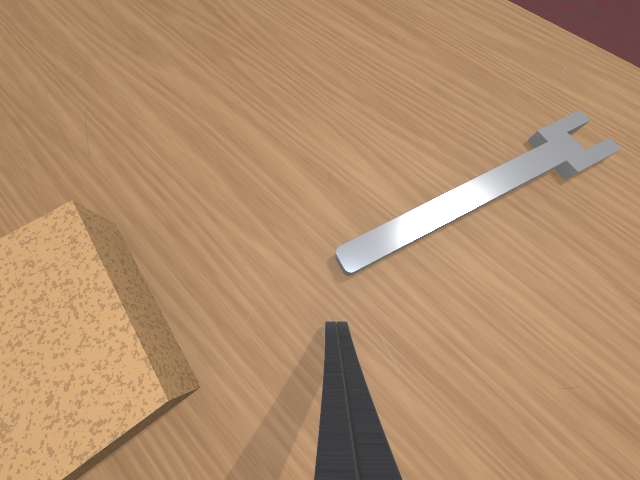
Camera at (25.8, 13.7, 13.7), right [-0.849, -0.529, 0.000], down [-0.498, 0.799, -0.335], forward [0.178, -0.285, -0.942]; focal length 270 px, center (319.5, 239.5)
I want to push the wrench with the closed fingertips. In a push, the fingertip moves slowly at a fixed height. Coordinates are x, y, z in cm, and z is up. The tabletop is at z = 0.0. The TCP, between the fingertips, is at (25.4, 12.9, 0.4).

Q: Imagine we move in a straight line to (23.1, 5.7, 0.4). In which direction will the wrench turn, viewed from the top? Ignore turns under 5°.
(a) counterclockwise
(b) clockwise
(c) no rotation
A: c

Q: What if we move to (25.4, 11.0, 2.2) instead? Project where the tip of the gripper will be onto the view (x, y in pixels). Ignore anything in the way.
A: (361, 285)

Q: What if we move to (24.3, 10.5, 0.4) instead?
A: (380, 295)

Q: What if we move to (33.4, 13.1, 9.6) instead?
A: (10, 97)

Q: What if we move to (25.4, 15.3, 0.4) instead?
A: (307, 375)

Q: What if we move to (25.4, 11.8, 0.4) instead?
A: (348, 306)

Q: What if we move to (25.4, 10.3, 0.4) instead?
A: (363, 279)
